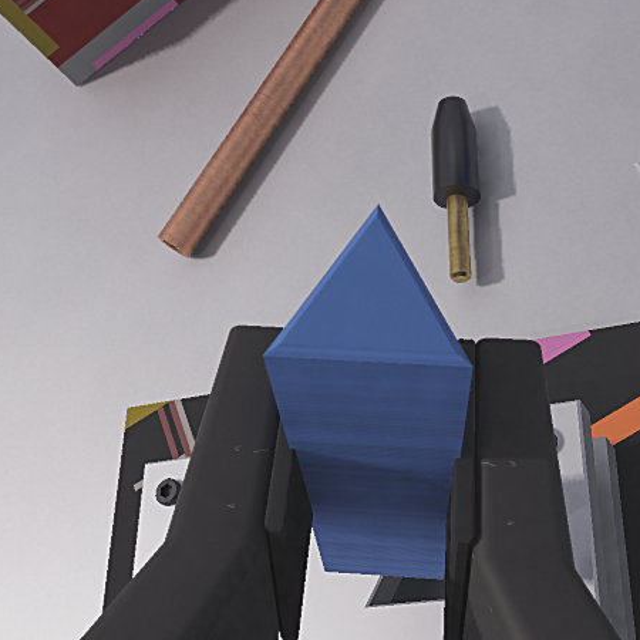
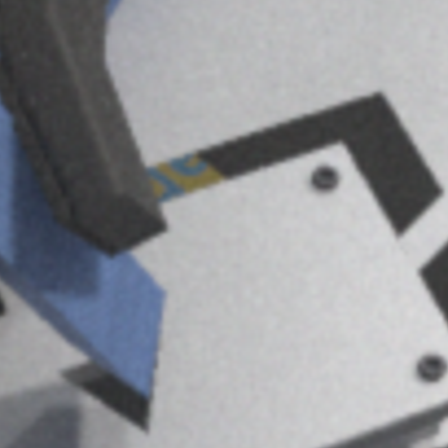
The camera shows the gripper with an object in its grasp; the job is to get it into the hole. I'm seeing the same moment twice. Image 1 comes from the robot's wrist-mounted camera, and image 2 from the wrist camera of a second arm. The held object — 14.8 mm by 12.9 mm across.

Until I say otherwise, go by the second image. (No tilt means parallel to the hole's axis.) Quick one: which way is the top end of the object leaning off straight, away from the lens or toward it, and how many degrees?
Toward the lens, 7°

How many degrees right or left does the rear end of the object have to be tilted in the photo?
21° right.

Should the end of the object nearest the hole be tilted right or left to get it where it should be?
left

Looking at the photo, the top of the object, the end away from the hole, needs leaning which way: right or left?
right

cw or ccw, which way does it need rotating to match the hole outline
ccw

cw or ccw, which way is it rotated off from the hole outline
cw

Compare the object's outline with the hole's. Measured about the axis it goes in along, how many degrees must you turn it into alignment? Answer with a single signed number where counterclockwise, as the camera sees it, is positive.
+4 degrees

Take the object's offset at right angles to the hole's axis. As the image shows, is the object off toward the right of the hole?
Yes

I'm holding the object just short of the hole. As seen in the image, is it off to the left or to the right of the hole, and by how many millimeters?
To the right, 1 mm

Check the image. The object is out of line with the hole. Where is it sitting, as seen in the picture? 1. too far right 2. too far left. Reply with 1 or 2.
1
